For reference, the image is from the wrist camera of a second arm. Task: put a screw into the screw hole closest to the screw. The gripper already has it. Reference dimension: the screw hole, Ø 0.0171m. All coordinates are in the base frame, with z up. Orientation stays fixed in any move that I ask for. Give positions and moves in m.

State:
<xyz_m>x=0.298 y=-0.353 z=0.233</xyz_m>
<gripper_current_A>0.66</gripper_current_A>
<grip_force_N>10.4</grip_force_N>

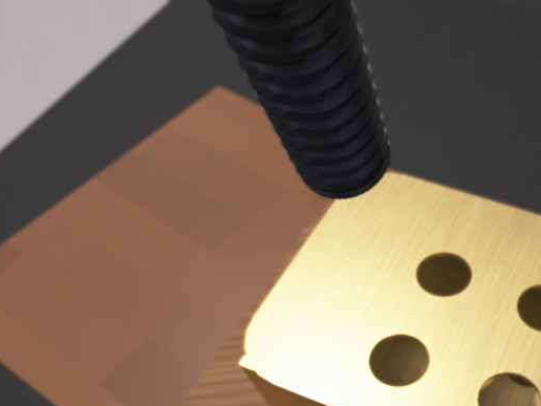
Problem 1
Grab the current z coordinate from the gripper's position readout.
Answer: 0.233
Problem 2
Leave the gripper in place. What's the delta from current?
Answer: x=0.000 y=0.000 z=0.000
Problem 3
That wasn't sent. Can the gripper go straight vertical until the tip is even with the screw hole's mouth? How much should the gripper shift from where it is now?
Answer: x=0.000 y=0.000 z=-0.066
